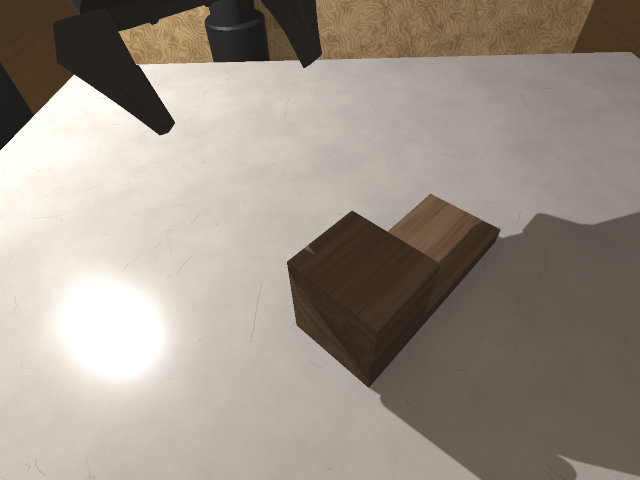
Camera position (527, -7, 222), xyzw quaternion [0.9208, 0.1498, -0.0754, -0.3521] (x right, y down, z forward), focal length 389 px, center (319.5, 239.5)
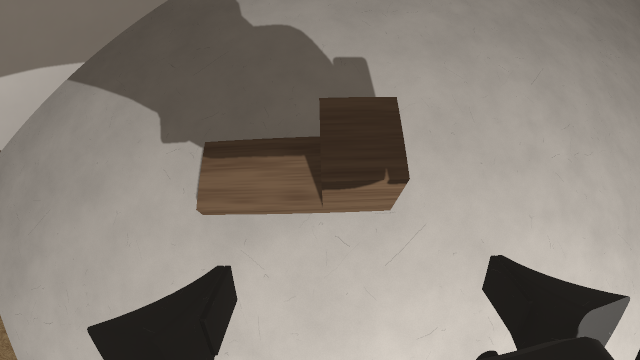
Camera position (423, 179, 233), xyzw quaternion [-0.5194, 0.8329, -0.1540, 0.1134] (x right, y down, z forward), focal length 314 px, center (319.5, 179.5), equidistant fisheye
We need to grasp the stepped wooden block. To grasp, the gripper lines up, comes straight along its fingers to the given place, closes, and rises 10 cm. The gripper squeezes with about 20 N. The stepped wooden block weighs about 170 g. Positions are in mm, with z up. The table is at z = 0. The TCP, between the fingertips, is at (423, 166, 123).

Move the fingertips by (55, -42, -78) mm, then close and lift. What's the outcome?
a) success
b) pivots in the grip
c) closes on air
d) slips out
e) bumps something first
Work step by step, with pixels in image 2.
Open fingertips: (298, 184) and (436, 180)
Their height above the table: 45 mm
Way in: clear.
The fingers overlap it by 19 mm from their tips.
Width at the pads: 52 mm
Once gripped, the pads press on it head-on.
Weight: about 170 g
Center of mass: (327, 163)
The pads can hold that.
Answer: a

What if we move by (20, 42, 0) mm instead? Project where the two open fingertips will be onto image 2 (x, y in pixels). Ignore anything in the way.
(128, 273) and (364, 283)

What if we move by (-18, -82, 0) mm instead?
(456, 225) and (610, 210)

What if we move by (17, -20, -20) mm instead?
(274, 229) and (478, 222)

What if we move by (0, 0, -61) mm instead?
(267, 289) and (435, 283)

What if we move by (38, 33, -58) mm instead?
(190, 249) and (352, 250)

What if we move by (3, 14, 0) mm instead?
(197, 289) and (452, 285)

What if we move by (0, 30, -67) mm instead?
(223, 309) and (386, 310)

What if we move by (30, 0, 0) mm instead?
(207, 209) and (447, 204)
